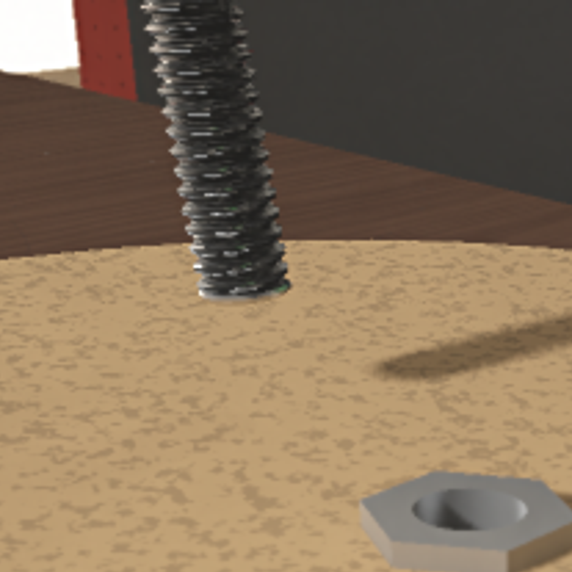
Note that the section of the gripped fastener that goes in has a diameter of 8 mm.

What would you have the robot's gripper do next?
Swing the gripped fastener's rear end 6° right, pivoting on its tip. Move the gripped fastener 16.5 mm right and 29.9 mm towards the camera. Then slide it straight in.
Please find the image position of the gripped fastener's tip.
(246, 294)
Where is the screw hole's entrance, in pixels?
(469, 509)
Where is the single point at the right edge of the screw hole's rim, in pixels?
(526, 508)
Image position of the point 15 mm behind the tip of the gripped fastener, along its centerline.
(211, 105)
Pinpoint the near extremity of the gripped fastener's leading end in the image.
(244, 305)
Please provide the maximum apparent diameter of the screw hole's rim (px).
114
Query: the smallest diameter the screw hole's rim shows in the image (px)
42
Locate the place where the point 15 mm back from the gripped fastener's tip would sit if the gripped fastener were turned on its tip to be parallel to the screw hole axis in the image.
(230, 106)
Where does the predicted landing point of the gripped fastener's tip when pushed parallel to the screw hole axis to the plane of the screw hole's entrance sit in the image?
(253, 383)
